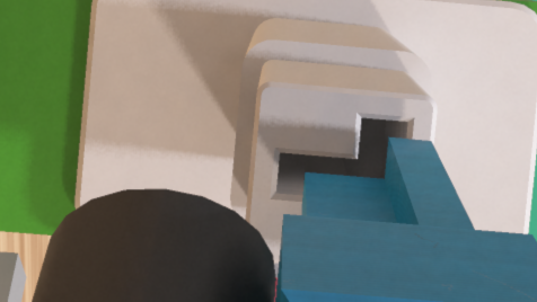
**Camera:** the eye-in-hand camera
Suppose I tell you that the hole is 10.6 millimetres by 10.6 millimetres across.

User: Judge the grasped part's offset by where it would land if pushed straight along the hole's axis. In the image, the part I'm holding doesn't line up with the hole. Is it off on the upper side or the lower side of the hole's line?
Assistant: lower
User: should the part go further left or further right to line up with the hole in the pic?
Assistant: further left
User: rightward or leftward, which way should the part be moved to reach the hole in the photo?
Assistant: leftward
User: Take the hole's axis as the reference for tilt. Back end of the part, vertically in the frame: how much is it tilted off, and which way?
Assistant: 4°, down
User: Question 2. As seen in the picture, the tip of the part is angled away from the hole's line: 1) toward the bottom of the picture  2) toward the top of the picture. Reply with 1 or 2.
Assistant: 2
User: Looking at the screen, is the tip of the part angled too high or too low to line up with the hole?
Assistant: Too high
